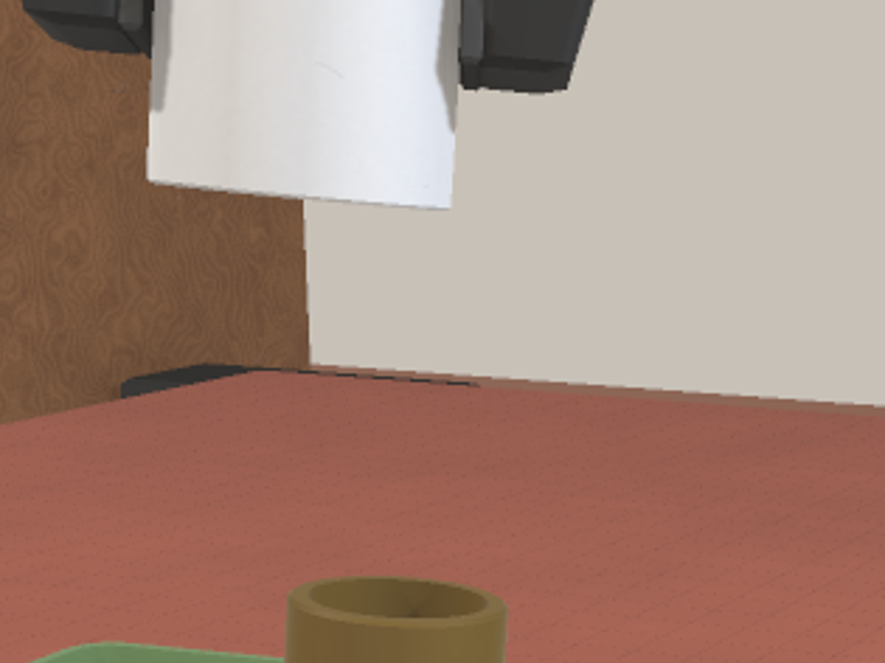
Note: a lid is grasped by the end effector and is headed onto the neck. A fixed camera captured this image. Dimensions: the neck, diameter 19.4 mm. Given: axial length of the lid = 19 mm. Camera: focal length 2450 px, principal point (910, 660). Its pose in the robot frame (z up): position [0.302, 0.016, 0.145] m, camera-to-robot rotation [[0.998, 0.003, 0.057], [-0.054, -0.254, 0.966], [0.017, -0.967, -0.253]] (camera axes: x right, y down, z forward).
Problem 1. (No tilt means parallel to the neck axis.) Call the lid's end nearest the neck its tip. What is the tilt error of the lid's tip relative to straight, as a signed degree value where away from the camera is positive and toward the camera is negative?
-2.7°
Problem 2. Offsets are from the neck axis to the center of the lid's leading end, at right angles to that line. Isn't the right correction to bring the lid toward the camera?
Yes
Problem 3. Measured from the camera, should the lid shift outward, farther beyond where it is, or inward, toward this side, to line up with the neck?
Inward
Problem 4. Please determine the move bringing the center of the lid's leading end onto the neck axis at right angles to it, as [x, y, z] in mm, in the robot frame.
[10.9, -5.2, -0.8]
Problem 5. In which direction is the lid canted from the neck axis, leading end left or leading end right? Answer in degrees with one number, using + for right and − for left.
-0.6
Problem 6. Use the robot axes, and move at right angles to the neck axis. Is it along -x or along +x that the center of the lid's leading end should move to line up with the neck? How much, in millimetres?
10.9 mm +x
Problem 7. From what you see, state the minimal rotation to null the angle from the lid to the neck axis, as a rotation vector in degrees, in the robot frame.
[3, 0, 0]
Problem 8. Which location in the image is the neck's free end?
(398, 598)
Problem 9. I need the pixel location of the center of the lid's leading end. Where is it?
(300, 196)
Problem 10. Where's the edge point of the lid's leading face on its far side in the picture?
(304, 194)
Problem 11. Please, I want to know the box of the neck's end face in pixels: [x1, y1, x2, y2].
[287, 574, 508, 623]
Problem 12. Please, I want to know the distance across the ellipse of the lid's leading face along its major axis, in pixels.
304
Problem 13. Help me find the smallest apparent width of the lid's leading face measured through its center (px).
5
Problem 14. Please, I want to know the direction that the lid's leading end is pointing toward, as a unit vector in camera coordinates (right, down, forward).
[-0.10, 0.98, 0.18]
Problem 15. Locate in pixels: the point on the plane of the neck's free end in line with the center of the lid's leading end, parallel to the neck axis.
(285, 576)
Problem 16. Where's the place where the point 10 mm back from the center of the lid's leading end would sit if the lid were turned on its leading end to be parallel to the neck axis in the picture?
(305, 79)
